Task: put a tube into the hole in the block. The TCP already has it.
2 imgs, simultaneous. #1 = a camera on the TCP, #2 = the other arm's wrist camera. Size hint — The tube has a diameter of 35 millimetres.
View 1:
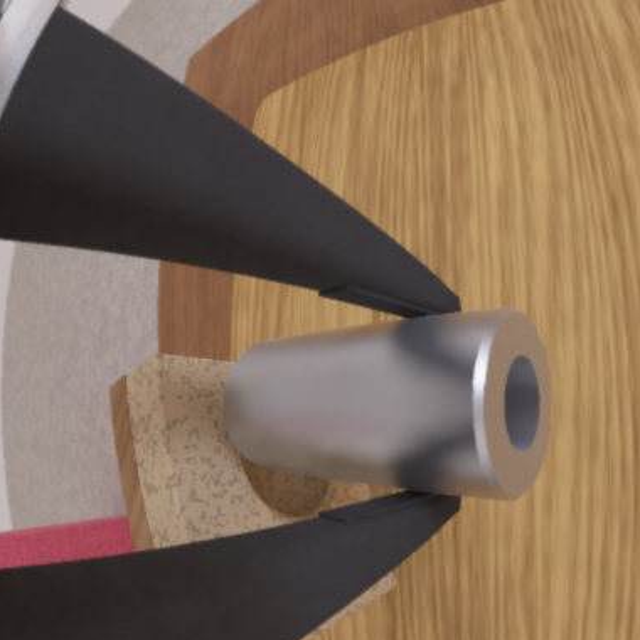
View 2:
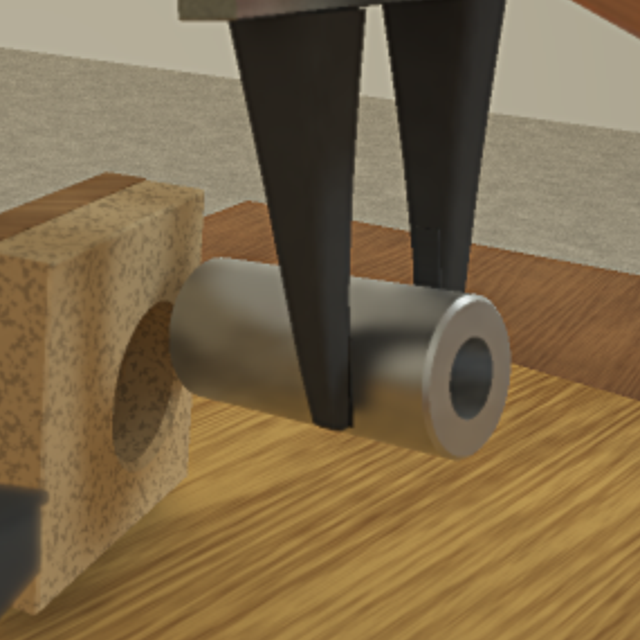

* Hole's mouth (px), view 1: (293, 453)
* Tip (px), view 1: (277, 404)
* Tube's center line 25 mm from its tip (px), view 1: (342, 404)
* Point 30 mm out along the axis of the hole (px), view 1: (370, 426)
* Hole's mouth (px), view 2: (150, 386)
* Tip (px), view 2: (216, 327)
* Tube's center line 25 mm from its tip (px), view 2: (298, 343)
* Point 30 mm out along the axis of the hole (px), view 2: (266, 414)
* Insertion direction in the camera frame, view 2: [-0.86, -0.13, 0.49]
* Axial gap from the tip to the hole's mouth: 12 mm
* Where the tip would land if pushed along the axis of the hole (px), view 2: (173, 318)
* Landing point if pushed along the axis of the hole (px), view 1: (250, 416)
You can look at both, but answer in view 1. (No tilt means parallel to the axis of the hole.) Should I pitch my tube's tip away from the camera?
No.
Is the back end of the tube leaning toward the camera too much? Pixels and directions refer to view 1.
Yes
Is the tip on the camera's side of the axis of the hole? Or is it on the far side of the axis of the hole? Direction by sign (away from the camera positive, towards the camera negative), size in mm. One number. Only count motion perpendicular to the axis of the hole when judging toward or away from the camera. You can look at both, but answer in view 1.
-11
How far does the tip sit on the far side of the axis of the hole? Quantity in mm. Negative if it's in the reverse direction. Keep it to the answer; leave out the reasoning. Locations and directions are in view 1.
-11
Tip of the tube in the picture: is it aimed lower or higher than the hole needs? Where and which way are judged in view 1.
higher
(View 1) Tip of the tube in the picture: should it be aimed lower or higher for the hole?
lower
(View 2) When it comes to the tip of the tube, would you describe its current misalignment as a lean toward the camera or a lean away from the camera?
Away
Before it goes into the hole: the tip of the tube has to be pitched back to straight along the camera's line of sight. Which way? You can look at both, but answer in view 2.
Toward the lens
